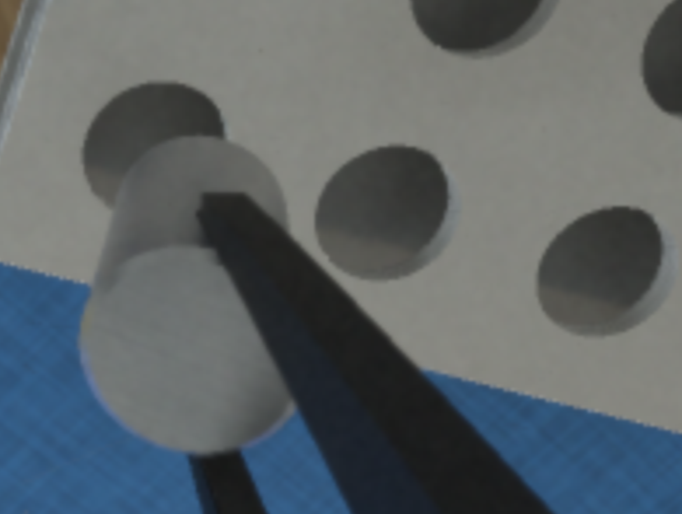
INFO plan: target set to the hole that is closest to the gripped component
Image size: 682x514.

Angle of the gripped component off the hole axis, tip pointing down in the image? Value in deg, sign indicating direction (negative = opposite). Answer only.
4

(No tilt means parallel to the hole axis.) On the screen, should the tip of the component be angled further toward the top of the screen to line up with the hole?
Yes

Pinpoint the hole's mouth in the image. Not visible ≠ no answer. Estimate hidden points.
[157, 153]

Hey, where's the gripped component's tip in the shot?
[200, 213]

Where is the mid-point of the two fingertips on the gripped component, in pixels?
[208, 311]

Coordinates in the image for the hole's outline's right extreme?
[232, 152]

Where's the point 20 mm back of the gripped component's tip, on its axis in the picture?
[197, 263]

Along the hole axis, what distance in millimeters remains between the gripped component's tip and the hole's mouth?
25 mm
